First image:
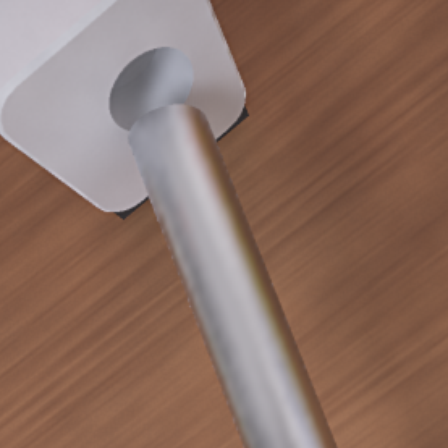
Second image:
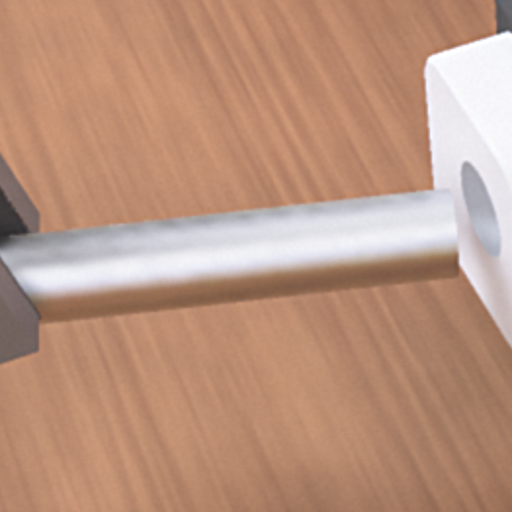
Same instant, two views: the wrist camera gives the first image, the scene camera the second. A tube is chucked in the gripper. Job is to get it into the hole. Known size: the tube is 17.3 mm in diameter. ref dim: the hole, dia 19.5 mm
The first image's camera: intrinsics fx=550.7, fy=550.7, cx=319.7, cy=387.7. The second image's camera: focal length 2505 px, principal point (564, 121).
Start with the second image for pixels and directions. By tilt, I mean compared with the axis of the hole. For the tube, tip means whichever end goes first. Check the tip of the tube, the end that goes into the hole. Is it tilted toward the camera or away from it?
Toward the camera
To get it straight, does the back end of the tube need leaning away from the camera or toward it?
Toward the camera
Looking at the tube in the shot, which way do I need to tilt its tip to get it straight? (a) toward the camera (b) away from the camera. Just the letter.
b
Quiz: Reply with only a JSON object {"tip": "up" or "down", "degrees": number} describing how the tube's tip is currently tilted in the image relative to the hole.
{"tip": "down", "degrees": 12}
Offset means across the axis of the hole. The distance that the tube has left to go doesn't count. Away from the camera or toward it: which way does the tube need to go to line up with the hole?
toward
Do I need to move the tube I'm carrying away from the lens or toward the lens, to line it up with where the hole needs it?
I need to move it toward the lens.
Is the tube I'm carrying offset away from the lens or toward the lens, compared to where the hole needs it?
It's offset away from the lens.
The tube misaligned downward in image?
Yes
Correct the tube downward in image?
No
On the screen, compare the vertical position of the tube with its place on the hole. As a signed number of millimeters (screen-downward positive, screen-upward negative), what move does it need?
-3 mm
